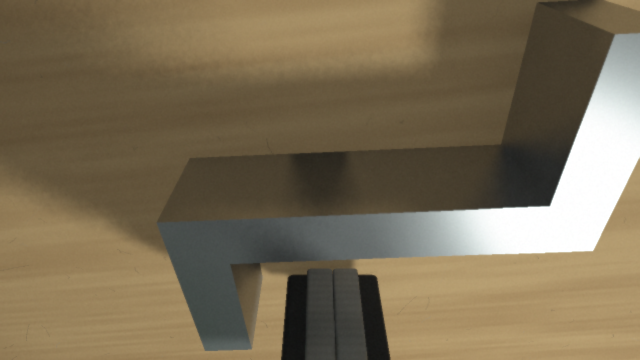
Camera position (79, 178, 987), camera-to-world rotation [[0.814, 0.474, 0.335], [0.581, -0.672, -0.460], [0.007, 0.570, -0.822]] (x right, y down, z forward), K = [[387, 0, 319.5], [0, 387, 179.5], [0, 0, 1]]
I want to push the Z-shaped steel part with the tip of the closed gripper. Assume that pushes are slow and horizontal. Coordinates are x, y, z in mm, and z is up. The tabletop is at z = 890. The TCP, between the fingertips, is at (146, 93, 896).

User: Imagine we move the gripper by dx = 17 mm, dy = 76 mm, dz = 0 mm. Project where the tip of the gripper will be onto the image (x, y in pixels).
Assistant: (540, 158)

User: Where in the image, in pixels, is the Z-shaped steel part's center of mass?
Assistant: (374, 200)

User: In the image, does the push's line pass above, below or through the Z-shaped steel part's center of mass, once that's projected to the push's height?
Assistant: Below it

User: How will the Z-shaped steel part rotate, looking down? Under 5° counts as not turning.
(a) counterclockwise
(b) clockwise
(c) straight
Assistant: a
